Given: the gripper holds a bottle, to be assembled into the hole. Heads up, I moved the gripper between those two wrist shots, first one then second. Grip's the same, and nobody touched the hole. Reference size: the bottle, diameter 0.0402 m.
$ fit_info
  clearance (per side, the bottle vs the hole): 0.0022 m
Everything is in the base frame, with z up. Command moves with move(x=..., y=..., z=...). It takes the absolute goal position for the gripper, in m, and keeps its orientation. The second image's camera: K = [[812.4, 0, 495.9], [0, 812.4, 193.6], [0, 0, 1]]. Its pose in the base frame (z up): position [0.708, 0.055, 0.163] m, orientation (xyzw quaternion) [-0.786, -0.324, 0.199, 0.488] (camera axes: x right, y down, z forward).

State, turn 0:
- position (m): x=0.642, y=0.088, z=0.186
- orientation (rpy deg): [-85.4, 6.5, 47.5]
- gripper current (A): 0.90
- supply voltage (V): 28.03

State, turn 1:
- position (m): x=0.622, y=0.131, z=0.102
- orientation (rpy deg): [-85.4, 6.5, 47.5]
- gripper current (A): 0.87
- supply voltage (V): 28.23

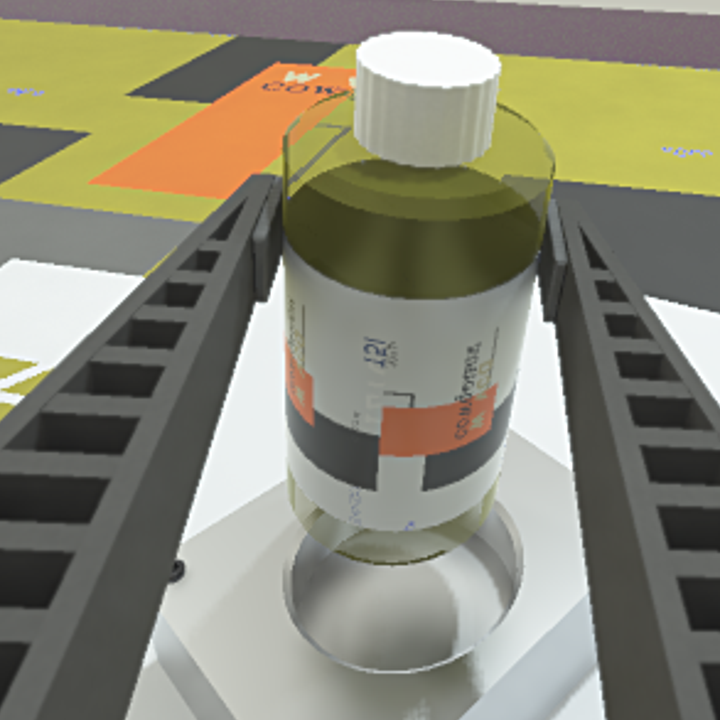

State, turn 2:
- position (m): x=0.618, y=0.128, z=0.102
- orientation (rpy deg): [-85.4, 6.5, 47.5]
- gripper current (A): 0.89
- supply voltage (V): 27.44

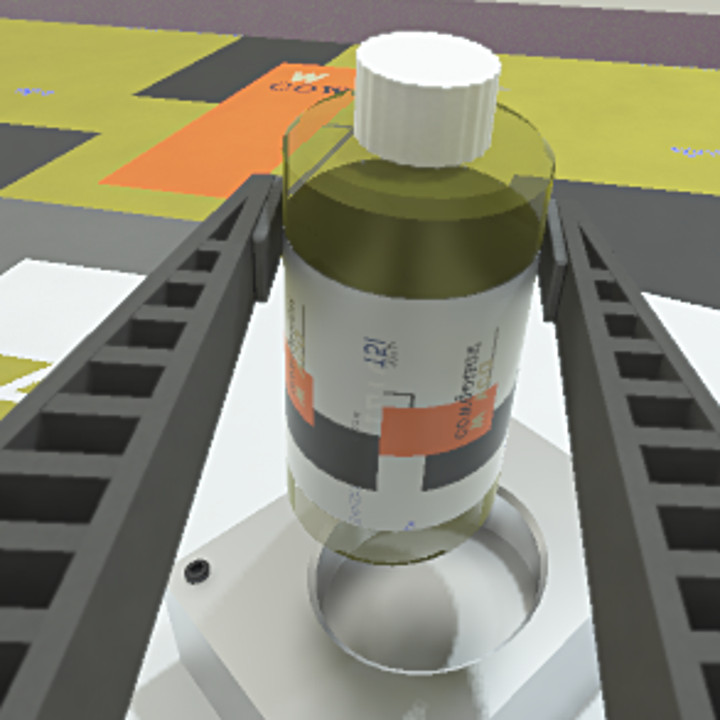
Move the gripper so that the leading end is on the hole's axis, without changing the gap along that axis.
move(x=0.626, y=0.130, z=0.102)
